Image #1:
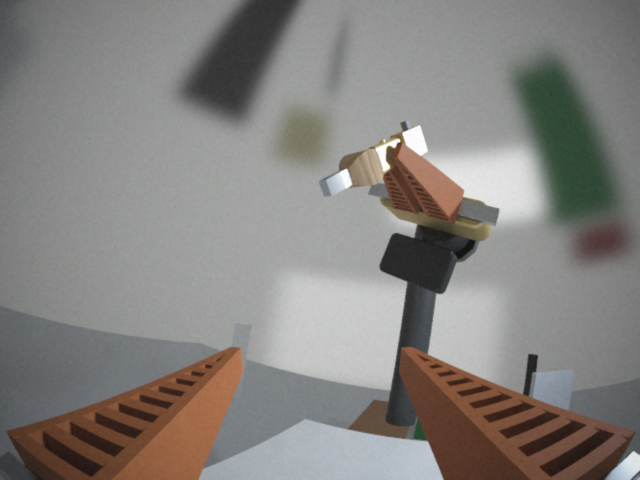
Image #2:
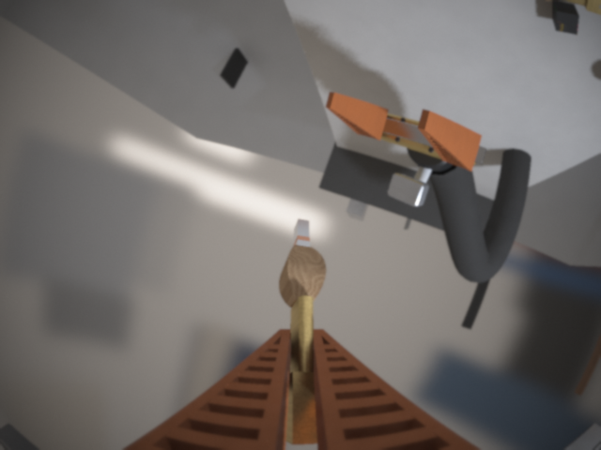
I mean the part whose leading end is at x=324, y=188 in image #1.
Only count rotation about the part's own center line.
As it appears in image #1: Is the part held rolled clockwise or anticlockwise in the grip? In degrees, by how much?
15 deg anticlockwise
